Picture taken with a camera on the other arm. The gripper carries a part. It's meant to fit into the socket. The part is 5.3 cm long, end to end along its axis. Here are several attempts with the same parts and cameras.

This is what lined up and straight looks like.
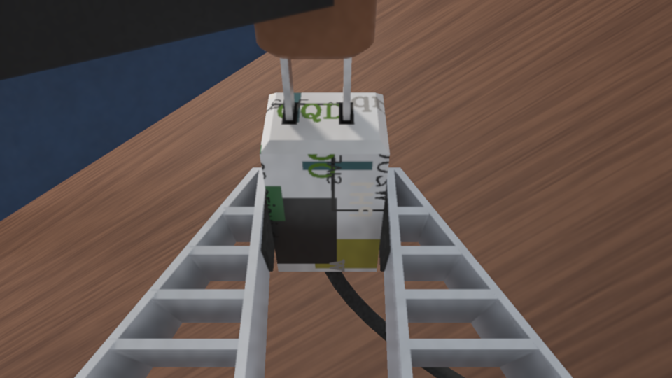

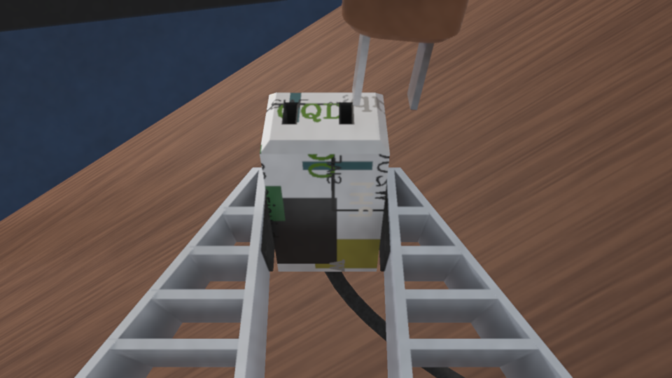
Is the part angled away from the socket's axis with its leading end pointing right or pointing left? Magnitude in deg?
5° left
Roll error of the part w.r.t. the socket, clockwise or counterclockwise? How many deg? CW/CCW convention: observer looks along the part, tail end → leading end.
0°
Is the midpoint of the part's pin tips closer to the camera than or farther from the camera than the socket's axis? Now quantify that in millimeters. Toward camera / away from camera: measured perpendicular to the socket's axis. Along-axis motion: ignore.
1.4 mm farther
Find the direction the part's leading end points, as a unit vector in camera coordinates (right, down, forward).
[-0.10, 0.72, 0.69]
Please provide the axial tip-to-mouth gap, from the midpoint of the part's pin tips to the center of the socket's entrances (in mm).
2.7

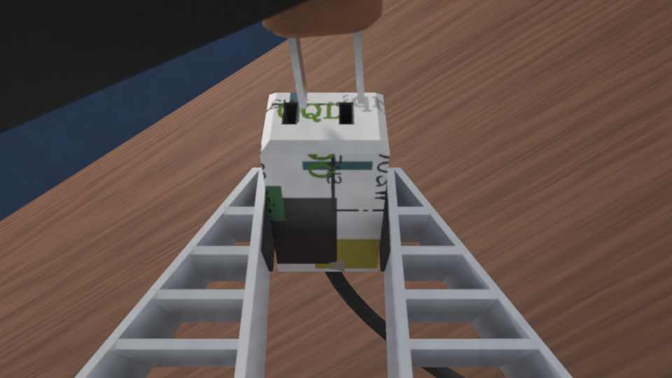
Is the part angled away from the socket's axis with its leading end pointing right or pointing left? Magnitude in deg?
5° right
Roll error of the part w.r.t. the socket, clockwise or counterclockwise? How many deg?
0°
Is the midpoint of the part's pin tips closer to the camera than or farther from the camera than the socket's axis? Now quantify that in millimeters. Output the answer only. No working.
0.2 mm closer
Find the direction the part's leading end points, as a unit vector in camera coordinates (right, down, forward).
[0.09, 0.74, 0.67]
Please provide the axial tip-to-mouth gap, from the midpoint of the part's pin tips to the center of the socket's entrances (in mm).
3.8

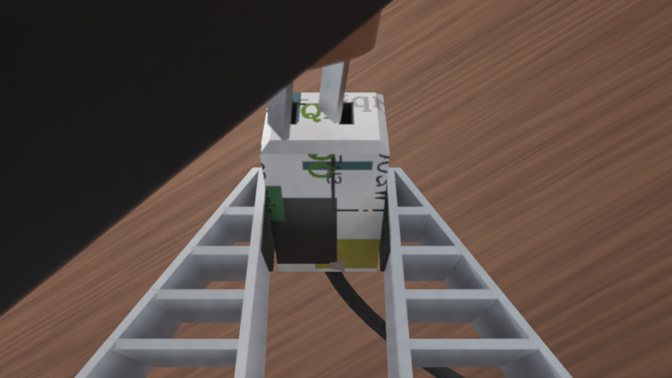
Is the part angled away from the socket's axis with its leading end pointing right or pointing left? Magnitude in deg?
7° left
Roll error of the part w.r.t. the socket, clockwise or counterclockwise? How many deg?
36° counterclockwise
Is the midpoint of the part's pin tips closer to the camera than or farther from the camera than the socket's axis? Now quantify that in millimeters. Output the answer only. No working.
8.0 mm closer
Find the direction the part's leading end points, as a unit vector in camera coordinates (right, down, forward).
[-0.13, 0.71, 0.69]
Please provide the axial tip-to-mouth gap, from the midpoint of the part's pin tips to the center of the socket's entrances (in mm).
3.4

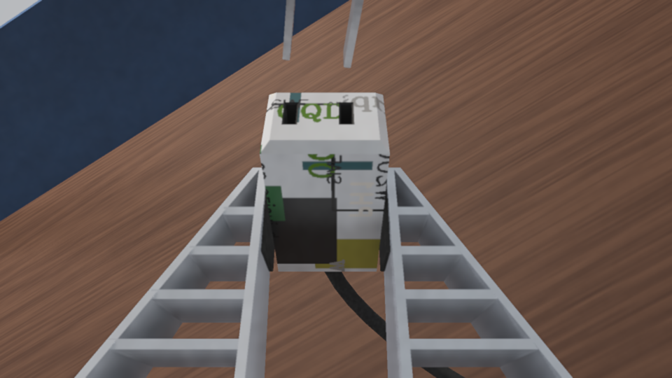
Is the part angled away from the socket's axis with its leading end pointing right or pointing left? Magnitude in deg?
8° left
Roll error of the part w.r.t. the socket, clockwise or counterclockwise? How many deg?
0°
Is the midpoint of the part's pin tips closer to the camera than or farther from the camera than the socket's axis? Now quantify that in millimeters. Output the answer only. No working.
2.9 mm farther
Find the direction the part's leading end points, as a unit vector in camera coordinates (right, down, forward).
[-0.14, 0.67, 0.73]
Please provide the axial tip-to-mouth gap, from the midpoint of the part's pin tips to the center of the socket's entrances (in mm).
12.6

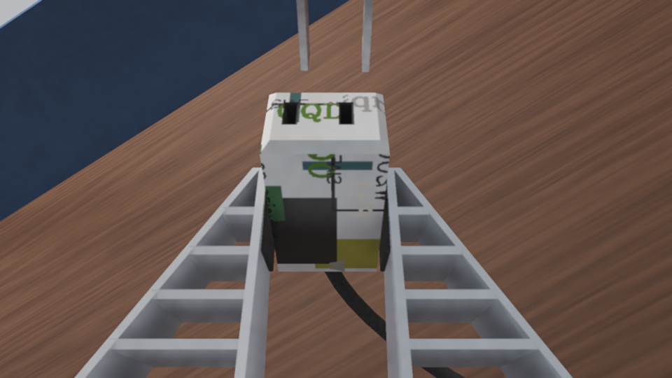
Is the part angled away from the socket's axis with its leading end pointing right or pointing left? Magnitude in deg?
0°
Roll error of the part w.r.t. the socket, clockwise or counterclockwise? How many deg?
2° clockwise
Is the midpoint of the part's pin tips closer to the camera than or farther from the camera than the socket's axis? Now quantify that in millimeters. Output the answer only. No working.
2.2 mm farther
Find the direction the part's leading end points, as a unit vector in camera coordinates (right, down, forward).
[0.00, 0.69, 0.73]
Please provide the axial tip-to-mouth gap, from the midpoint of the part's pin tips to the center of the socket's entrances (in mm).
11.2

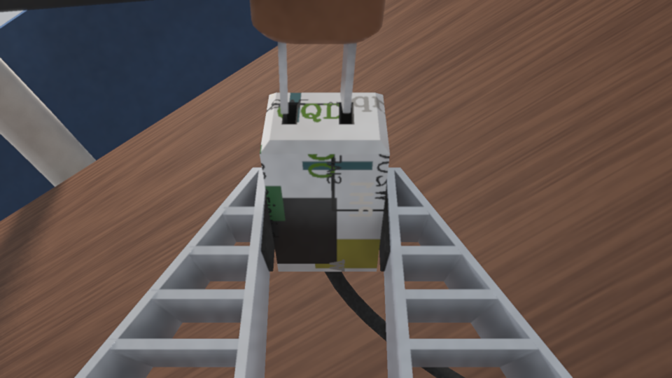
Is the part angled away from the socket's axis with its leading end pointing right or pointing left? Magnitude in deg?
3° left
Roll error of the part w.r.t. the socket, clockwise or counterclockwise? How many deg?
5° counterclockwise
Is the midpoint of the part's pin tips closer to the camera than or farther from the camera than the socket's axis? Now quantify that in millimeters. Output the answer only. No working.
5.8 mm closer
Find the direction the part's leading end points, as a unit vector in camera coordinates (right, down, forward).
[-0.05, 0.69, 0.72]
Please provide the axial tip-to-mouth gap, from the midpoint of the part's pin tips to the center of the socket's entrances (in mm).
6.5

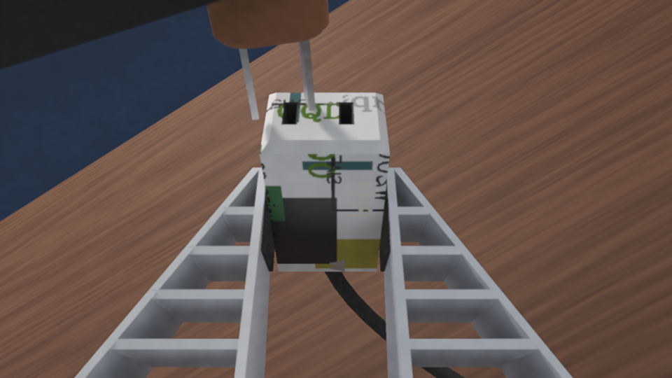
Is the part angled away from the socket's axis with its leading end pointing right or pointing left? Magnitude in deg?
2° right
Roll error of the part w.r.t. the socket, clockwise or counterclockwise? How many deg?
13° counterclockwise
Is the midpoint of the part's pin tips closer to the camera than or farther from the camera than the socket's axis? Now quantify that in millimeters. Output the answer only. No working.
1.2 mm farther
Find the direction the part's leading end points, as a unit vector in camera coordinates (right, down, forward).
[0.05, 0.77, 0.64]
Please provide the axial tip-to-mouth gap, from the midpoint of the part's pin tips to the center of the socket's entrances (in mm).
0.6
